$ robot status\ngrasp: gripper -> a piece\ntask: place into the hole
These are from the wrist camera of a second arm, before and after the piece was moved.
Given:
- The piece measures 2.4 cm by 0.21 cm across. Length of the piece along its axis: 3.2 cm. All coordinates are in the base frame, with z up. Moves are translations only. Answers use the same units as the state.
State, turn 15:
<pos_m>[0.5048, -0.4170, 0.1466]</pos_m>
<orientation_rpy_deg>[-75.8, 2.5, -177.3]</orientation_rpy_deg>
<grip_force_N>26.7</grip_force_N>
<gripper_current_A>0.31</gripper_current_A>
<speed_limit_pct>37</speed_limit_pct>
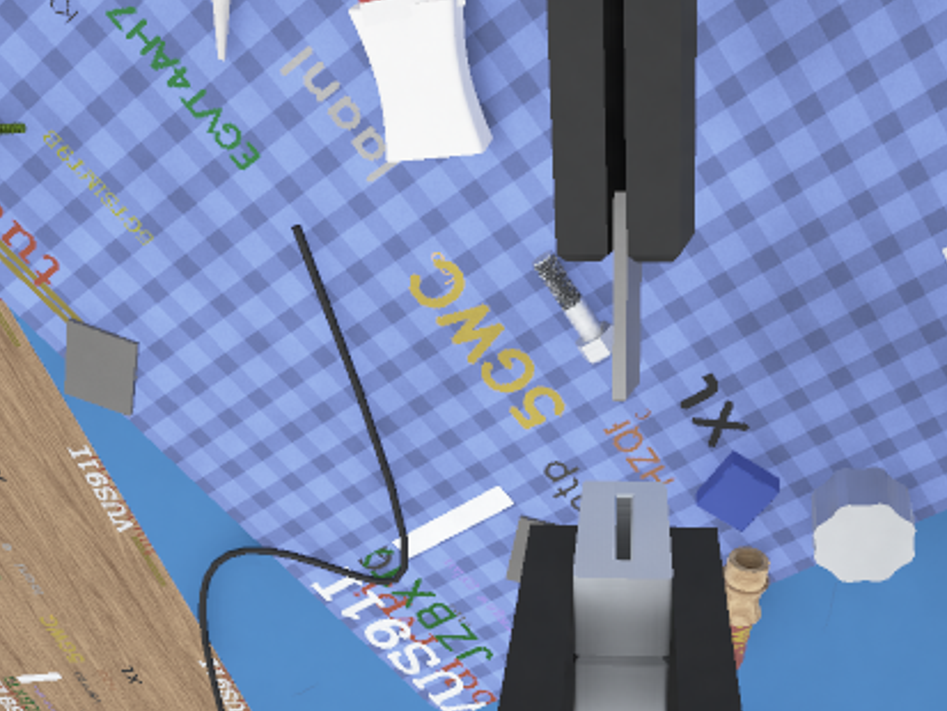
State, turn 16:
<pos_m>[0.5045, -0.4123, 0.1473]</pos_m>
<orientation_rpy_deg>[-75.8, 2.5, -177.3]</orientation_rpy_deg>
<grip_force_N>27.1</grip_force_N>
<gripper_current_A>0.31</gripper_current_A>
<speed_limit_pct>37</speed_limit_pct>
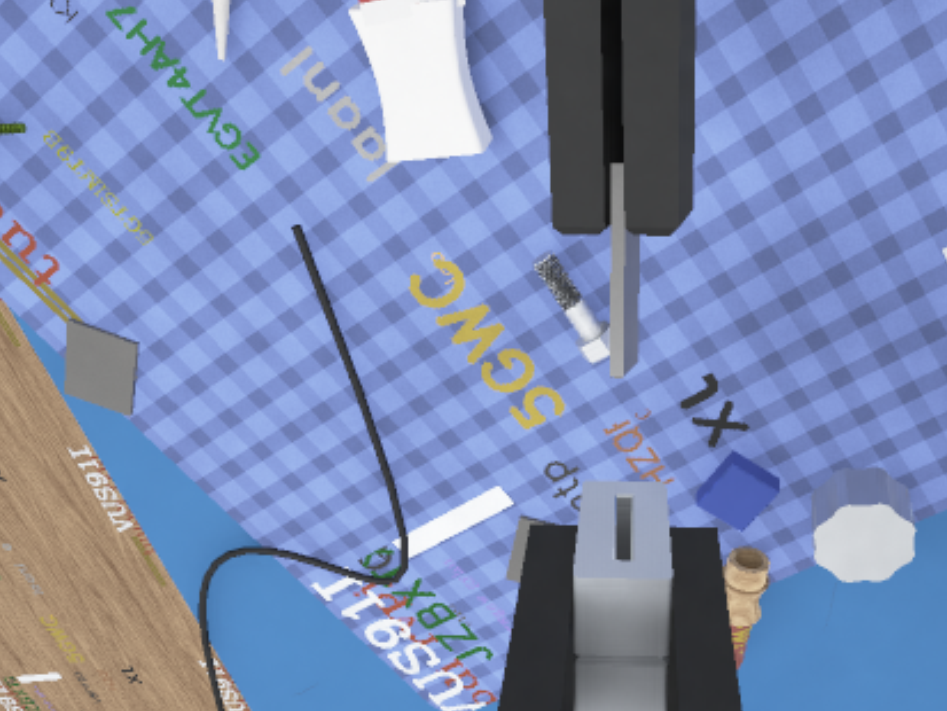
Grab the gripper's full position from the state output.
[0.5045, -0.4123, 0.1473]
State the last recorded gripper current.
0.31 A
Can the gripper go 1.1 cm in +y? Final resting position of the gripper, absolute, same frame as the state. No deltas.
[0.5045, -0.4013, 0.1473]
